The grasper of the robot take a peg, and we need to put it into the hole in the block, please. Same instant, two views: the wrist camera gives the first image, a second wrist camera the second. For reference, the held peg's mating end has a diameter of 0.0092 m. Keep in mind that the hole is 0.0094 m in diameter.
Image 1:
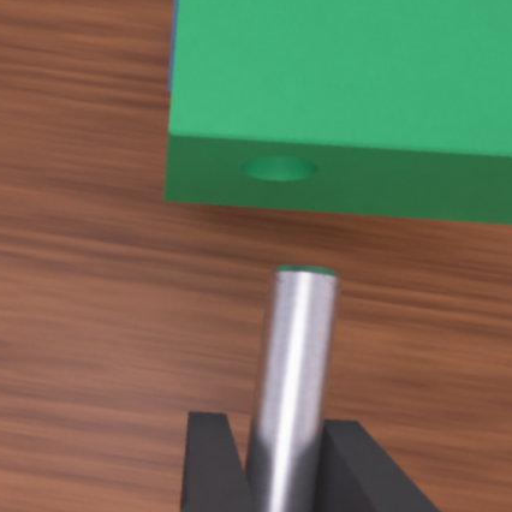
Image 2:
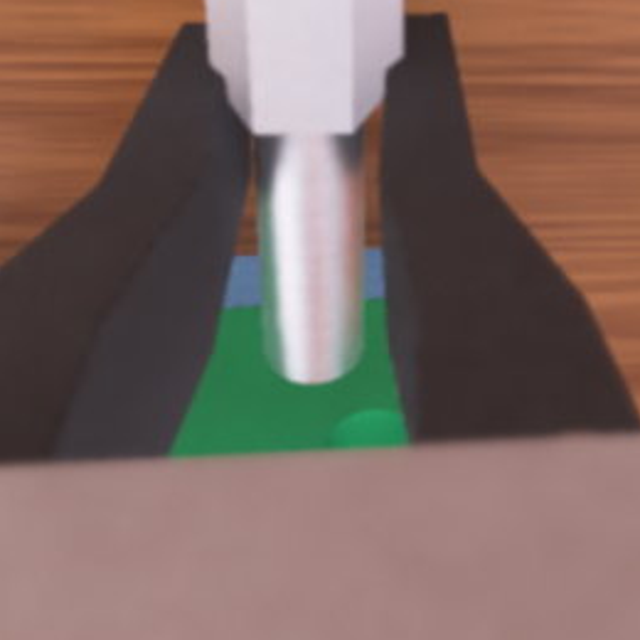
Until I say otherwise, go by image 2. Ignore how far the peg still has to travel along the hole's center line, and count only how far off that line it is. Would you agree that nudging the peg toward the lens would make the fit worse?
No
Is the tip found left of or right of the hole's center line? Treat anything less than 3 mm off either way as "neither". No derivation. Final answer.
left
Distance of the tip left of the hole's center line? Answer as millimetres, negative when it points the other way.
+4.8
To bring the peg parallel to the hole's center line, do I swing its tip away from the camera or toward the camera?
away
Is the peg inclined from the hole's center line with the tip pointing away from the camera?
no
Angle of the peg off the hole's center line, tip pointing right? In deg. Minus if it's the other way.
-2
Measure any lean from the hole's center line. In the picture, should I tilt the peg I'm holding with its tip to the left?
No
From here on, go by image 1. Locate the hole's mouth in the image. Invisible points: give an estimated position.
(279, 168)
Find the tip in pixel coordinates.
(306, 269)
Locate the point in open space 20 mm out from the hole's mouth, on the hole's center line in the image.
(265, 330)
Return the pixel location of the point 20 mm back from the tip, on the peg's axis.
(286, 425)
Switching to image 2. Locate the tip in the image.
(314, 350)
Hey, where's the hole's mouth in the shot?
(373, 452)
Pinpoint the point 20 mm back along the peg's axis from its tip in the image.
(310, 195)
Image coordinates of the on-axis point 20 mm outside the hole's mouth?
(366, 322)
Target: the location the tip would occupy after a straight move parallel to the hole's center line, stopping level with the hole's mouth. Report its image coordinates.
(320, 421)
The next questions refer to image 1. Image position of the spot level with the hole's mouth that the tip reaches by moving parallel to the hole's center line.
(313, 180)
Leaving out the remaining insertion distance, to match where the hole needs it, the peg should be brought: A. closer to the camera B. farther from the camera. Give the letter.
A
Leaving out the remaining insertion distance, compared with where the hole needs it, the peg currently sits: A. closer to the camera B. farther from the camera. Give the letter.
B
